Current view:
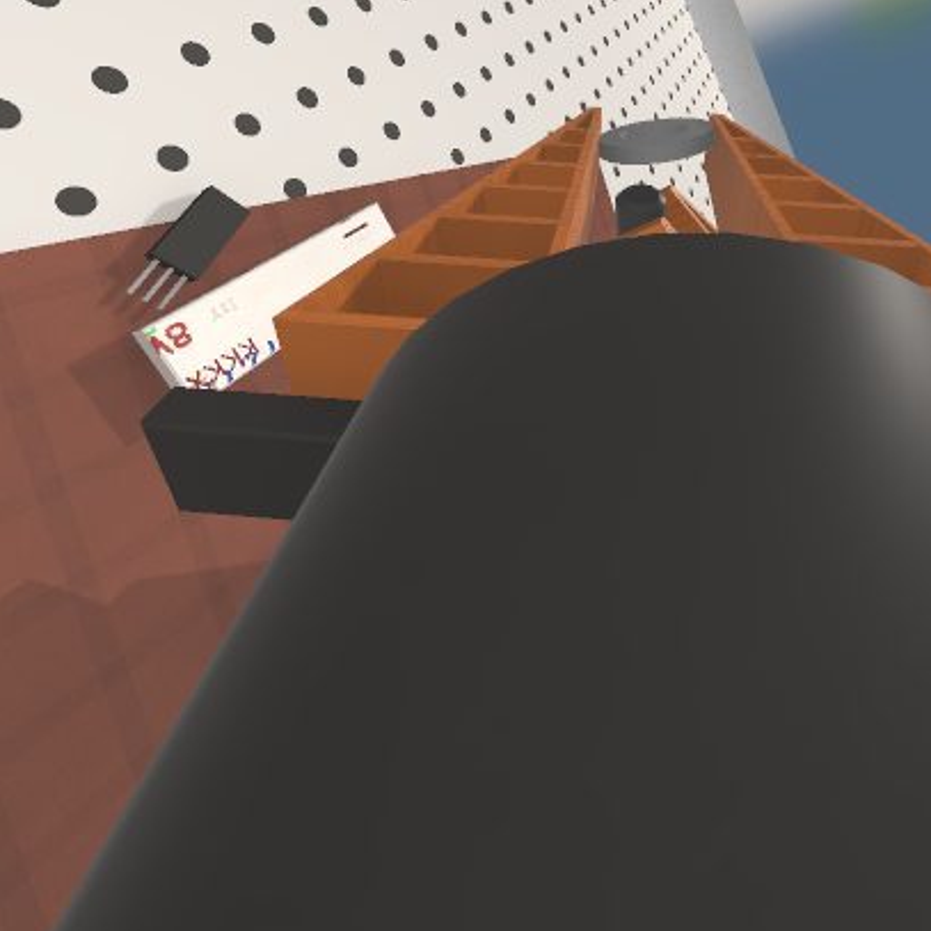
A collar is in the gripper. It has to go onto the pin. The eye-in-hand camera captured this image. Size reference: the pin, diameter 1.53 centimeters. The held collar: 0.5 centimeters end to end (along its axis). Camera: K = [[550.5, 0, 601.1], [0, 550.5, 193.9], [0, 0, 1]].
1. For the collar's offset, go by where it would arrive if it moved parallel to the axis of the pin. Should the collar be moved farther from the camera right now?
No
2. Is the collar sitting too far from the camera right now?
Yes
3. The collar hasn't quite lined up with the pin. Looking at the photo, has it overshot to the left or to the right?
It has overshot to the right.
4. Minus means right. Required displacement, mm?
5 mm
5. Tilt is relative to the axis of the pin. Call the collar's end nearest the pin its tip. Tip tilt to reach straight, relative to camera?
12° away from the camera.
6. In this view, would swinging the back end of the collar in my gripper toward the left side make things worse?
Yes
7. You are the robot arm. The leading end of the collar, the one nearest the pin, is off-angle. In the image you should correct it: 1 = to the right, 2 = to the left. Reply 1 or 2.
2
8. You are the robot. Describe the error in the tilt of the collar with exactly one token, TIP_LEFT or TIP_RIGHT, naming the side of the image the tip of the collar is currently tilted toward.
TIP_RIGHT
